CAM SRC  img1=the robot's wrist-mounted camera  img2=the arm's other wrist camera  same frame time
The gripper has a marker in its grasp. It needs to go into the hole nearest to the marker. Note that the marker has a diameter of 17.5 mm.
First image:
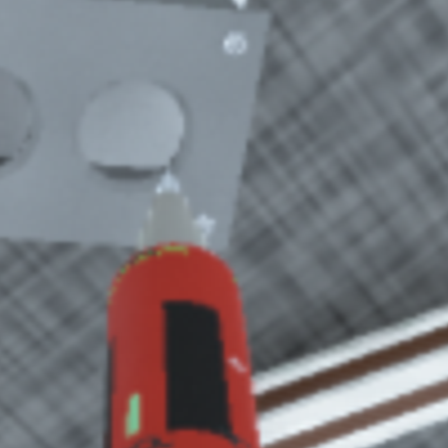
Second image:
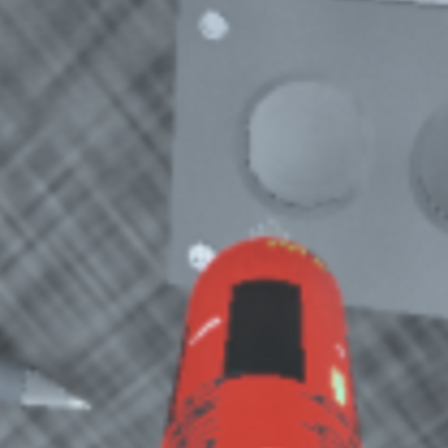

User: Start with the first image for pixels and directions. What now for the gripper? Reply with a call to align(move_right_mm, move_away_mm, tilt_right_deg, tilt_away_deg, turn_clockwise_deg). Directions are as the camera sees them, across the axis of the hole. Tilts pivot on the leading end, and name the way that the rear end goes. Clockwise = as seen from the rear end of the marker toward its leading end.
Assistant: align(-3.2, 3.9, 7, 3, 0)
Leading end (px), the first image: (168, 178)
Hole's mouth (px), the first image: (133, 136)
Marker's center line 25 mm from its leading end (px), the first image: (171, 250)
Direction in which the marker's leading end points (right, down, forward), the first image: [0.00, -0.52, 0.85]
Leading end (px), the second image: (269, 224)
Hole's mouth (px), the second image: (304, 147)
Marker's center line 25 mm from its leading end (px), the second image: (267, 277)
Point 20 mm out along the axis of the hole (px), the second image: (288, 176)
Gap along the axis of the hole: 28.5 mm
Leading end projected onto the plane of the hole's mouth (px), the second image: (294, 179)
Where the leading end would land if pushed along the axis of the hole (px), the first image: (143, 110)
